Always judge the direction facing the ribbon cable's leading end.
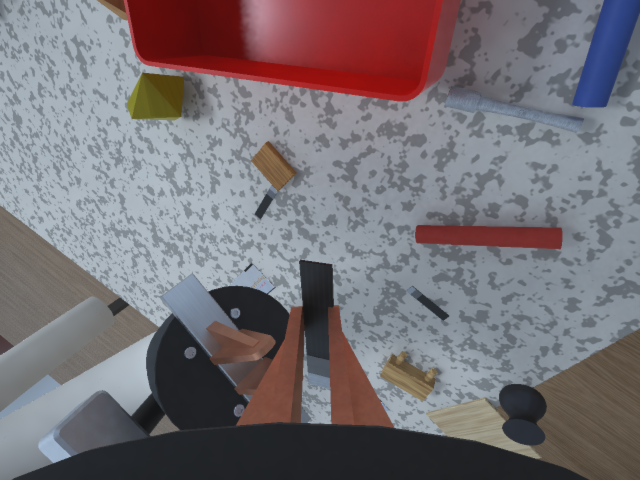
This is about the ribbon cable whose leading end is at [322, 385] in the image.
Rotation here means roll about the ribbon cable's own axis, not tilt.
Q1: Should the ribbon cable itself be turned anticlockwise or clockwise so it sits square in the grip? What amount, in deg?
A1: clockwise, 19°
